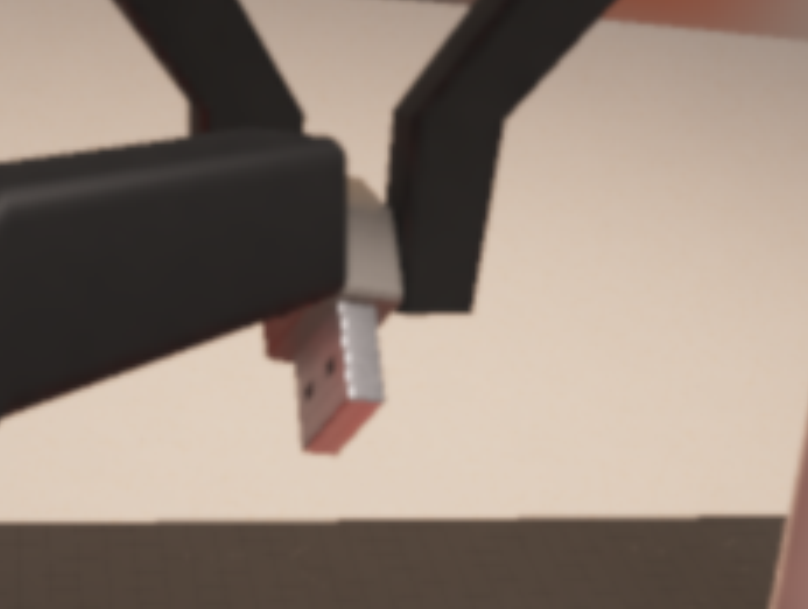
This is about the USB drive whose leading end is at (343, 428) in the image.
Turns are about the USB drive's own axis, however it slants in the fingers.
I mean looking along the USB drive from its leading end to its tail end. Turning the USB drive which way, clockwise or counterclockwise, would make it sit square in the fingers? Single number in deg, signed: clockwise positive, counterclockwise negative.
-12
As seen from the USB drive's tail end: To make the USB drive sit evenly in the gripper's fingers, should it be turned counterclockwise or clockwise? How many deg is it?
clockwise, 12°
